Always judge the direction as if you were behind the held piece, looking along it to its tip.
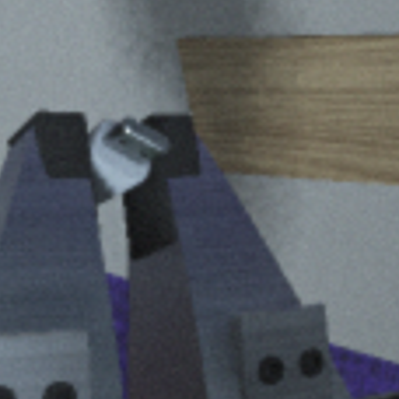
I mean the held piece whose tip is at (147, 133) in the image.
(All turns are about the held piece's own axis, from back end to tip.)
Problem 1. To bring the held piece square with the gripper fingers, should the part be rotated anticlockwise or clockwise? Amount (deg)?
Clockwise, 28 degrees
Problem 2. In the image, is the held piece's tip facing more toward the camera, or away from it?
Toward
